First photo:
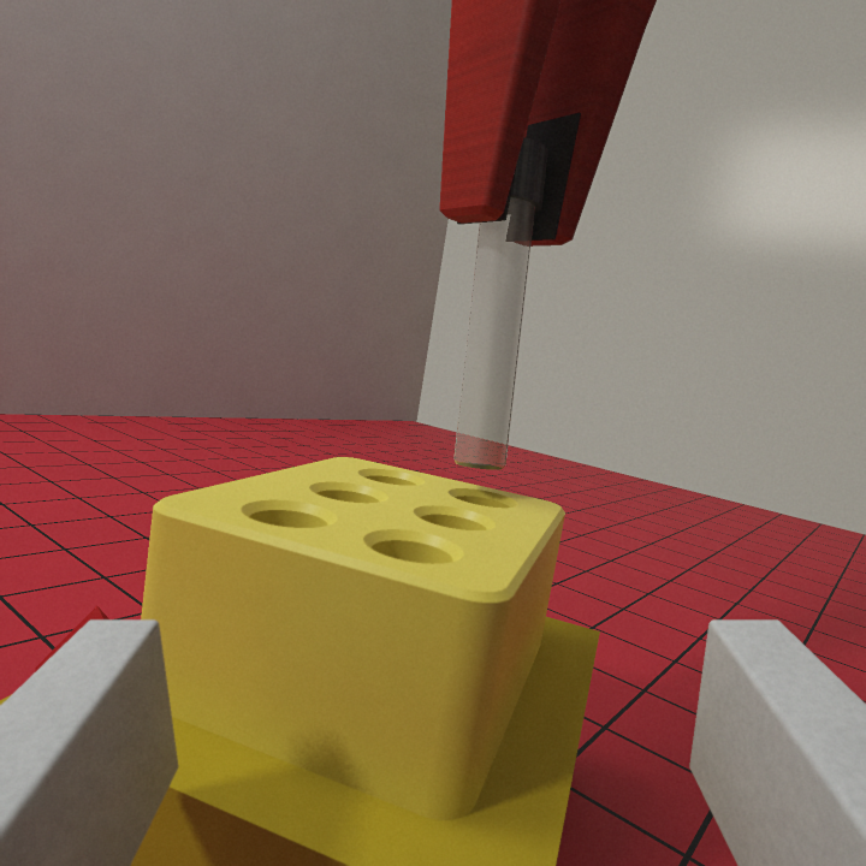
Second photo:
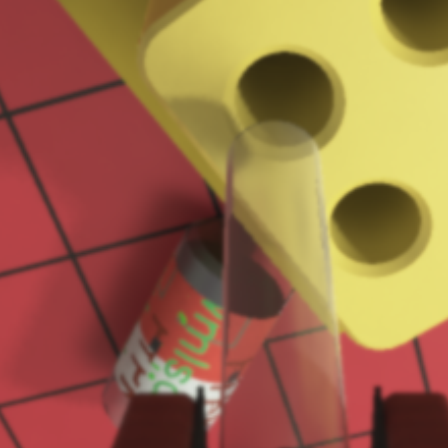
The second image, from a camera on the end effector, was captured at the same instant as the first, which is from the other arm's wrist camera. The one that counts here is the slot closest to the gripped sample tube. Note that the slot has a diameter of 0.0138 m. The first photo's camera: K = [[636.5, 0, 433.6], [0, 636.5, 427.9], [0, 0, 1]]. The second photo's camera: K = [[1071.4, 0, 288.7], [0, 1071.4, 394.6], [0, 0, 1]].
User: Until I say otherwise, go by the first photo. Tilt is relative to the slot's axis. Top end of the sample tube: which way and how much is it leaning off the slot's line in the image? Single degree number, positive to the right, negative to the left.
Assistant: -3°
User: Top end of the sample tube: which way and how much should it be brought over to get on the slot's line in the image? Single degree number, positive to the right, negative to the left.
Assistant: 3°
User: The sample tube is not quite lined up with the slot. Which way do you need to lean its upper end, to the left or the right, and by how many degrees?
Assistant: To the right, 3°
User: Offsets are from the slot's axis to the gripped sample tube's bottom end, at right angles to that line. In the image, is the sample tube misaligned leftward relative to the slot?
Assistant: Yes
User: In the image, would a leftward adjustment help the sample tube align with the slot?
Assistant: No
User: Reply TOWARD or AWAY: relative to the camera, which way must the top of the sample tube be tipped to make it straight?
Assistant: TOWARD
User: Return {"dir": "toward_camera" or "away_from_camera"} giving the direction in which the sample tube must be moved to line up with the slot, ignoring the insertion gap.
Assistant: {"dir": "toward_camera"}
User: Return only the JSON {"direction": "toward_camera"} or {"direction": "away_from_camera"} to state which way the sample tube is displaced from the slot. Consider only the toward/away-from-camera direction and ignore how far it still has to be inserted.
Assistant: {"direction": "away_from_camera"}
